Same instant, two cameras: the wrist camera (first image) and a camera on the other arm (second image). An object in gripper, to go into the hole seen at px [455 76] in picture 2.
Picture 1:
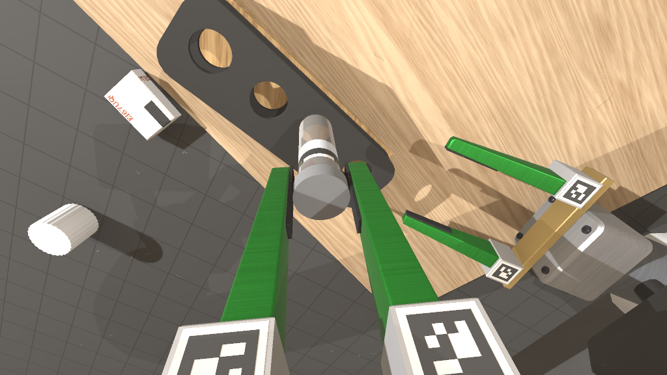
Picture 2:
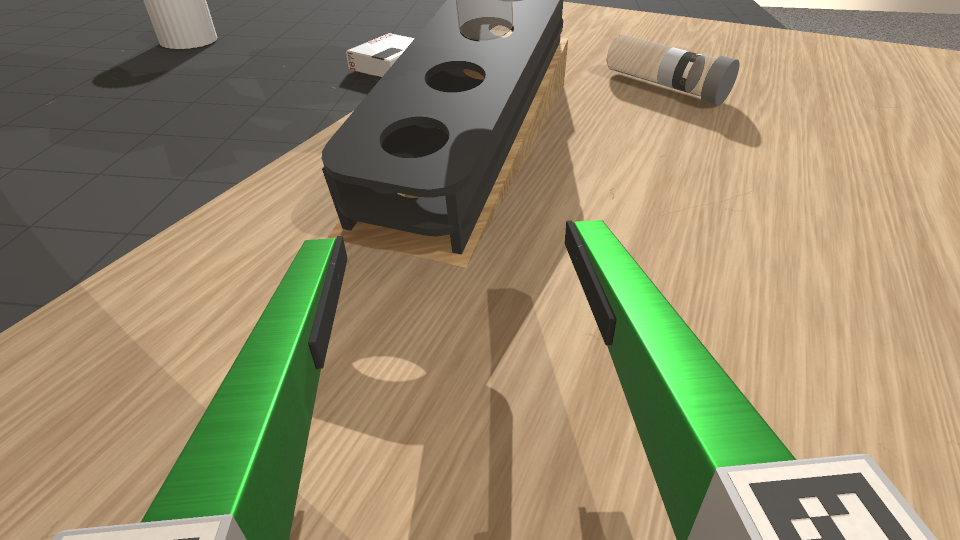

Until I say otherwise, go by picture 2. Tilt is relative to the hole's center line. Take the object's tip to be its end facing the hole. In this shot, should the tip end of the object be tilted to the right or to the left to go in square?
It should be tilted to the left.

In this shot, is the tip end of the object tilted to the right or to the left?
It's tilted to the right.

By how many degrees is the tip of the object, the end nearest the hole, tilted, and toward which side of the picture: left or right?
2° to the right

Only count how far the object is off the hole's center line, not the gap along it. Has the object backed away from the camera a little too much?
Yes

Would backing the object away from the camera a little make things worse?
Yes

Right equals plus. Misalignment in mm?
10.5 mm
